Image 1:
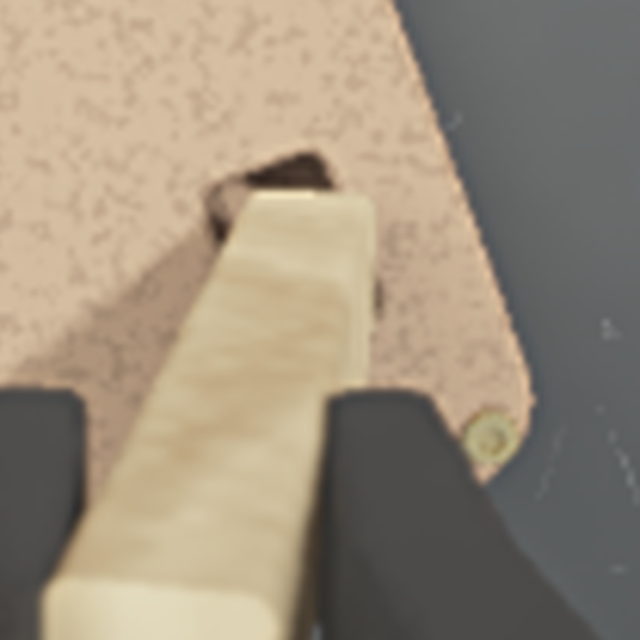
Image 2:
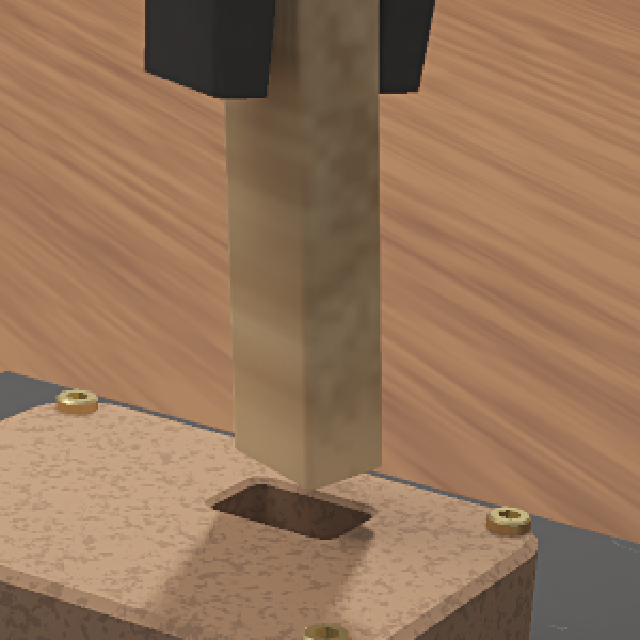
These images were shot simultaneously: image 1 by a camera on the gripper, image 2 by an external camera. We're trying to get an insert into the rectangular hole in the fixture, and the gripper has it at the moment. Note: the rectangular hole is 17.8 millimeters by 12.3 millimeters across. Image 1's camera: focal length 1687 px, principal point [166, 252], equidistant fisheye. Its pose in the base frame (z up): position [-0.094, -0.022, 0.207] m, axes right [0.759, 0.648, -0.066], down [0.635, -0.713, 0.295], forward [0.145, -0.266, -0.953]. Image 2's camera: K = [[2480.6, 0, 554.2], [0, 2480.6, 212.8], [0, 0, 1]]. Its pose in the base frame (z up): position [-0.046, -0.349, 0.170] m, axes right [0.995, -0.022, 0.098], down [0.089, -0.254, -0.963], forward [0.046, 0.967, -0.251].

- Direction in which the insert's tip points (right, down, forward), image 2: [-0.02, 0.94, 0.33]
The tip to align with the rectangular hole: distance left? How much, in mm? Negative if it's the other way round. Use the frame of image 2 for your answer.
1.5
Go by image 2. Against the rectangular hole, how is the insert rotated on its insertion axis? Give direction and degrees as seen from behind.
Clockwise 22°
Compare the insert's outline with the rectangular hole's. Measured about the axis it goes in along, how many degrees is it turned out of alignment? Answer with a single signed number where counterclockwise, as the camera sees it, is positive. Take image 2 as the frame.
-22 degrees
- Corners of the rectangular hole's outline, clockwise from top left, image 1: [196, 194], [318, 148], [383, 316], [264, 359]
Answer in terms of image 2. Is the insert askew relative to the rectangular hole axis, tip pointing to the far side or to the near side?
Far side
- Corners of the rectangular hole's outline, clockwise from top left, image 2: [204, 504], [258, 476], [378, 510], [327, 539]
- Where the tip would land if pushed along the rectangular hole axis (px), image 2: [304, 506]
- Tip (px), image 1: [308, 282]
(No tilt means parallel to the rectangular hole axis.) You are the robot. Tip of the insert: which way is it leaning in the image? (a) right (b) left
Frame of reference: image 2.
a
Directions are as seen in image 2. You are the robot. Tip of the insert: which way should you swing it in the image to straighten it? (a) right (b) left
b
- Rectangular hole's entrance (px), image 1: [291, 255]
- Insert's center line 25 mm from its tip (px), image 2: [304, 267]
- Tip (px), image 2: [307, 455]
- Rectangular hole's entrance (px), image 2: [291, 507]
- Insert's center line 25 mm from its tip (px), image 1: [275, 384]
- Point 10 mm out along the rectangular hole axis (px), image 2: [297, 432]
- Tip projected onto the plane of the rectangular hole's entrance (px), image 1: [307, 260]
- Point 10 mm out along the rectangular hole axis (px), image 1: [291, 289]
